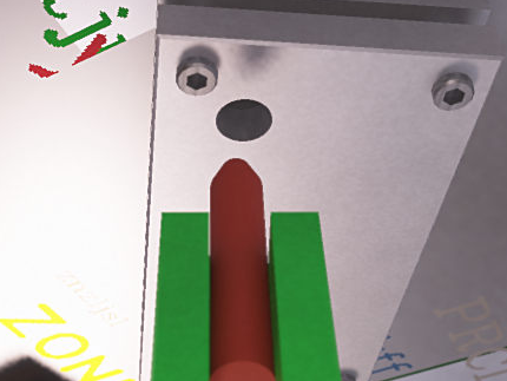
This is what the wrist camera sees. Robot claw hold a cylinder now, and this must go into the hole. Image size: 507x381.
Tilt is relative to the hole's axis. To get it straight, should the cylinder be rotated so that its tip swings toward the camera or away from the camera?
Toward the camera
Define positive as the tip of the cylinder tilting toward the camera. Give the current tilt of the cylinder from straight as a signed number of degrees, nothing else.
-12
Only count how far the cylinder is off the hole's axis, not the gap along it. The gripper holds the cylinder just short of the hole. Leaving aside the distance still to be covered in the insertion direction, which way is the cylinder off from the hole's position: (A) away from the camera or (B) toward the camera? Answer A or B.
A
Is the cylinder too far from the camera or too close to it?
Too far from the camera, by 1.3 mm.
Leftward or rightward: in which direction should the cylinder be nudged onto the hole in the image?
Rightward
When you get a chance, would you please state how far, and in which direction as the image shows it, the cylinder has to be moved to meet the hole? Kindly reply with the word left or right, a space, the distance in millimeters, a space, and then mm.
right 1.4 mm
